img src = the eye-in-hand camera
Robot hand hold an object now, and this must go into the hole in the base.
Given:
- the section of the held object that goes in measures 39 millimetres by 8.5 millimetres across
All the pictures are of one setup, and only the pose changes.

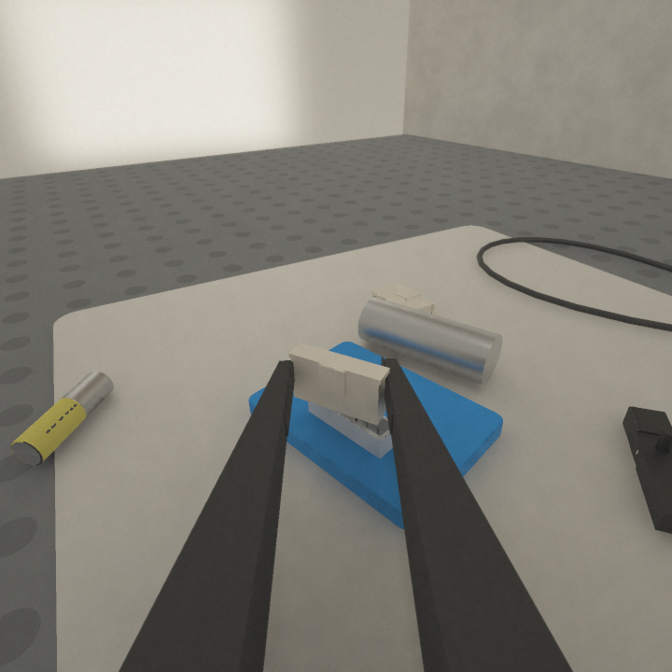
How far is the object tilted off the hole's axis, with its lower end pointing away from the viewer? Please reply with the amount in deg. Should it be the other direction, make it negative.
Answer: 0

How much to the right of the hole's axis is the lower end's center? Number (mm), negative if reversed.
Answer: -5.3

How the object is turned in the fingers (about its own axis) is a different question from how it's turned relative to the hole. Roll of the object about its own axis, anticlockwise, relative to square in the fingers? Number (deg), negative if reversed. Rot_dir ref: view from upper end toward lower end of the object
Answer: -29

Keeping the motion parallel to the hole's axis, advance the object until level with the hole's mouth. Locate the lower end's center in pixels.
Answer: [338, 412]

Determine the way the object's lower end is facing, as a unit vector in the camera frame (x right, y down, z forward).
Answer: [0.02, 0.86, 0.50]

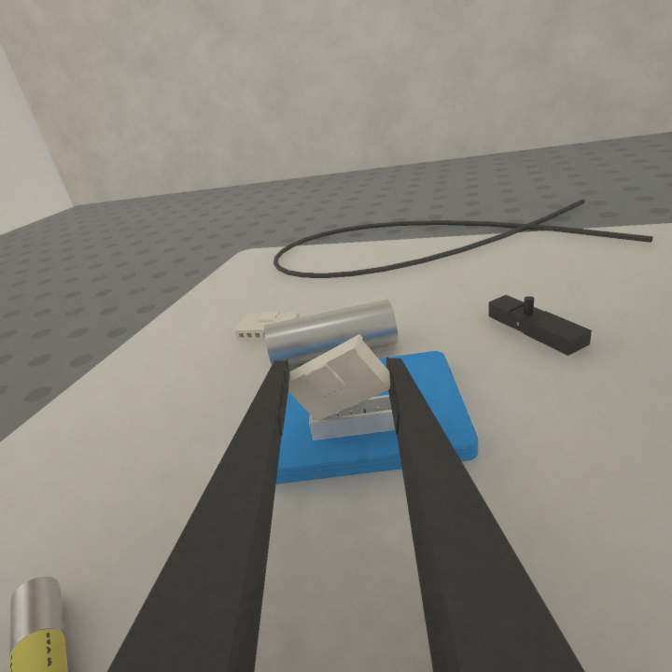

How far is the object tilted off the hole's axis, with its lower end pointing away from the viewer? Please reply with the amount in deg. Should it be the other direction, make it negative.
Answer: -9

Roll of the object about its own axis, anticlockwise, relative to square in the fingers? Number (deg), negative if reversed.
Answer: -20

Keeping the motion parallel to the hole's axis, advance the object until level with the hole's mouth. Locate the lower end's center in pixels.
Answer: [357, 418]

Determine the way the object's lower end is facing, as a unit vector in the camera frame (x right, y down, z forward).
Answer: [0.63, 0.72, 0.29]
